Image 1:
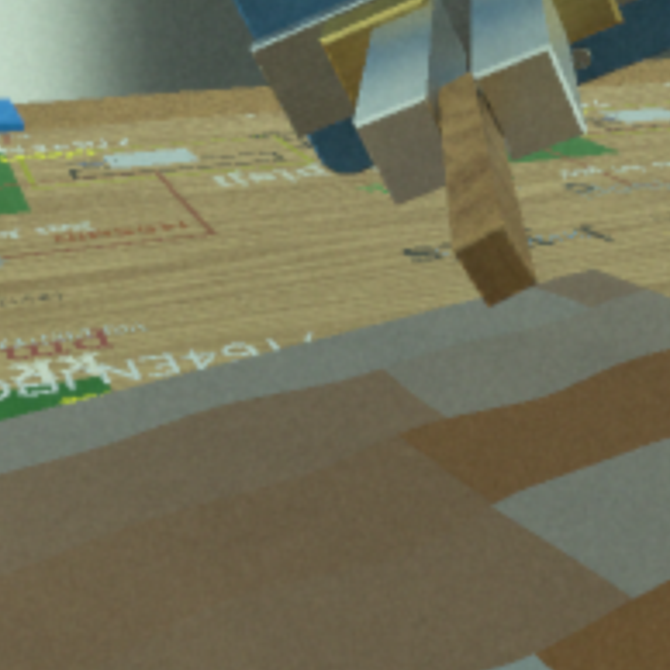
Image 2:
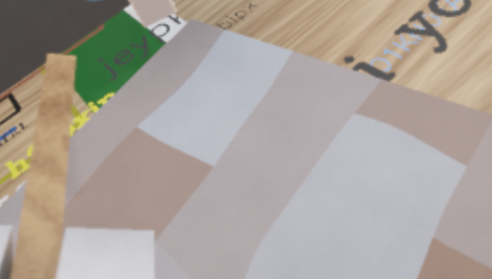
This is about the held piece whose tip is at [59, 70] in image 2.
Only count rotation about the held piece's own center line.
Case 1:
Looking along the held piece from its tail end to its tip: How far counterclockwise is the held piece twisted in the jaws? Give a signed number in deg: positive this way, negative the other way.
-6
